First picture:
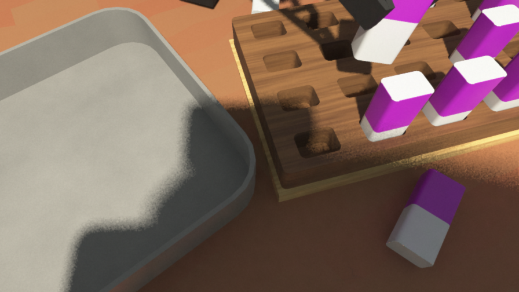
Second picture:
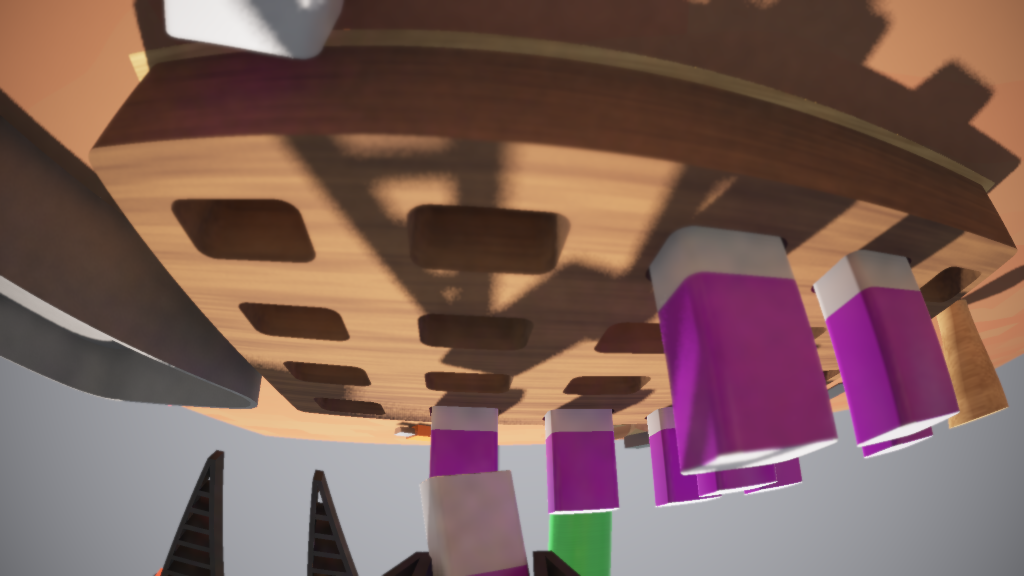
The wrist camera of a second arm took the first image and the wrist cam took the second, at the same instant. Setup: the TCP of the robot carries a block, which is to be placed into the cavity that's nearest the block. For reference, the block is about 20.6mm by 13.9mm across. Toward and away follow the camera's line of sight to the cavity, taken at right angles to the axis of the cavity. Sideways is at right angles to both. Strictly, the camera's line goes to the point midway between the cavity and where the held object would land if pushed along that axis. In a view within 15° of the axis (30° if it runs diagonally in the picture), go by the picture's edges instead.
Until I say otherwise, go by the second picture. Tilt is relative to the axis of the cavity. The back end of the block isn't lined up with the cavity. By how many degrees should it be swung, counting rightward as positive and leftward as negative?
-8.9°
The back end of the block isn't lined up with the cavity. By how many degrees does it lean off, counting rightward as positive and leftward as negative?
+8.9°
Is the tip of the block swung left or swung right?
It's swung left.
